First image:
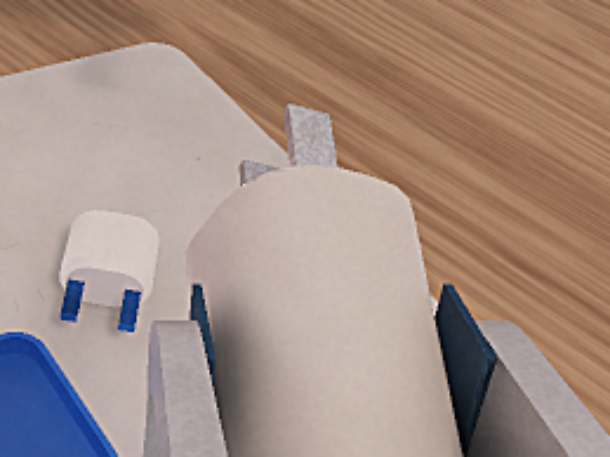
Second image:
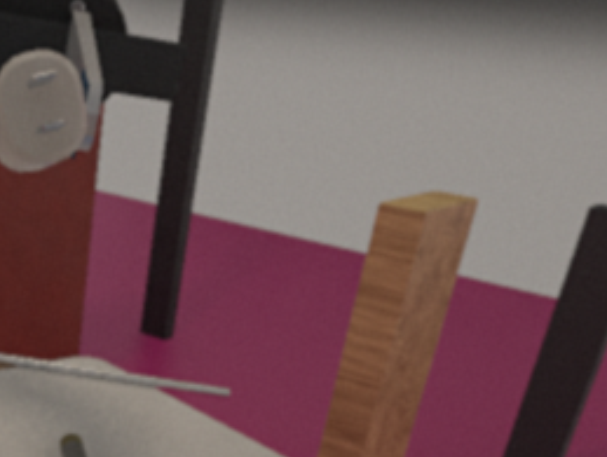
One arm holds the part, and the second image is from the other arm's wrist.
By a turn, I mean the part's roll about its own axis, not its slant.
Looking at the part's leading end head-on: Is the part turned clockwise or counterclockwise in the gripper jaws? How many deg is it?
Counterclockwise, 19°
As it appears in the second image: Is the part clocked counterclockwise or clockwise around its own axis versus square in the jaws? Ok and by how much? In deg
Counterclockwise, 19°
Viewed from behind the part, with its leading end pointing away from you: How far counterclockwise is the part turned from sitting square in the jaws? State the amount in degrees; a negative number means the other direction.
-19
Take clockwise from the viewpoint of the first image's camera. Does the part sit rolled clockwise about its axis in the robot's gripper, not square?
Yes
